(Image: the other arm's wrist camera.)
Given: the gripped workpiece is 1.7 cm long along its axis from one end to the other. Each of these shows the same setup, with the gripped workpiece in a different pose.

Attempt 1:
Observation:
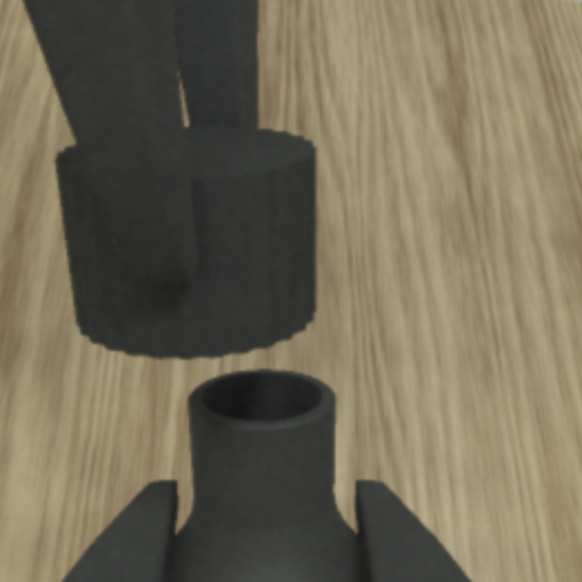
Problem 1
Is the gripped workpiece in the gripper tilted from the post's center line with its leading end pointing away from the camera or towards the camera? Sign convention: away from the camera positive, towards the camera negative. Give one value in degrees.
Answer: 2

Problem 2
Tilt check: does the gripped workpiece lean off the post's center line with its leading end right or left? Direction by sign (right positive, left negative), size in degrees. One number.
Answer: 1

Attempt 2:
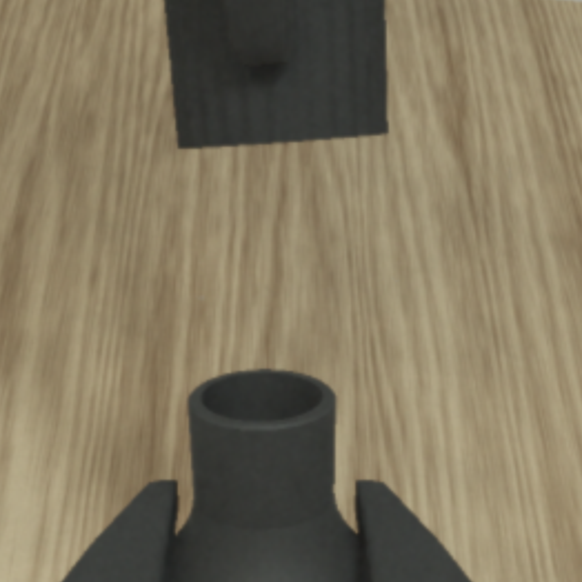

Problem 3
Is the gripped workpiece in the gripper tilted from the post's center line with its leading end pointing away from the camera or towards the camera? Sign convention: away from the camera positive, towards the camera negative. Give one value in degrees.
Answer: -9

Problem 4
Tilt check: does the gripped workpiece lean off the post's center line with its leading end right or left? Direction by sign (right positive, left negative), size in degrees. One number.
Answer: 3

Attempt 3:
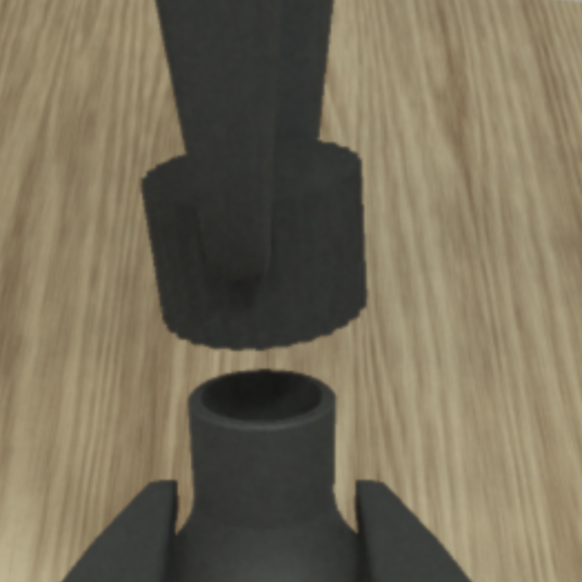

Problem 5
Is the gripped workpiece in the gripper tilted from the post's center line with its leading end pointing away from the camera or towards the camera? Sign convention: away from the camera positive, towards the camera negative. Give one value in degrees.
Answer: 5

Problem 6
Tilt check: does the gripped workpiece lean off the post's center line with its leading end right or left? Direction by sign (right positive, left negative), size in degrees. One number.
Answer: 4

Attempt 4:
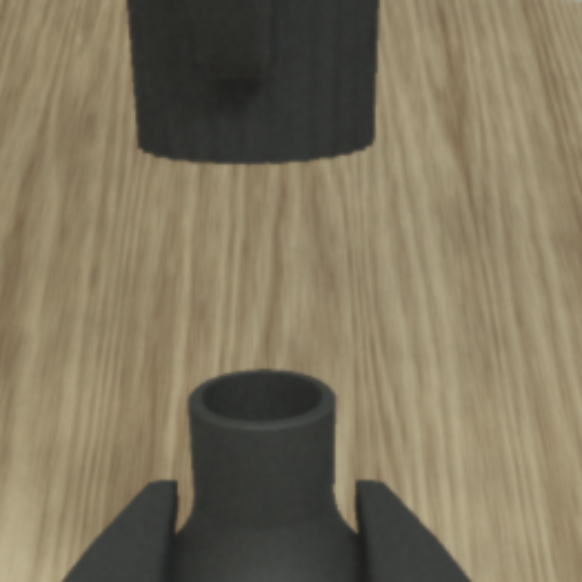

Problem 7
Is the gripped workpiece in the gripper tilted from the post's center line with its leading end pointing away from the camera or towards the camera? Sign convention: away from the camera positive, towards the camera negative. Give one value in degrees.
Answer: 0

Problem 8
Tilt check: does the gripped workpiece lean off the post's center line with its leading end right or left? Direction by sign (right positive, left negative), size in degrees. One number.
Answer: 0

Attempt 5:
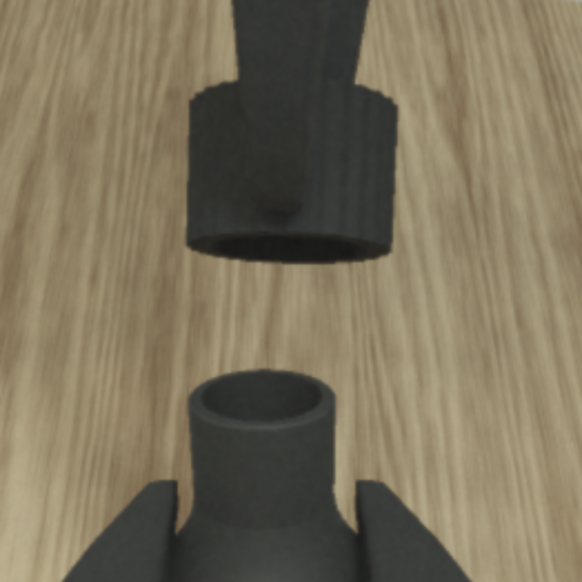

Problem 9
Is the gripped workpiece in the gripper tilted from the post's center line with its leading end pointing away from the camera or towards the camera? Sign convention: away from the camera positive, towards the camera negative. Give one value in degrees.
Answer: -24

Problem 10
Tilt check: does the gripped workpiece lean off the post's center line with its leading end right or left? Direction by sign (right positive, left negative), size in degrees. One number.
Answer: -3
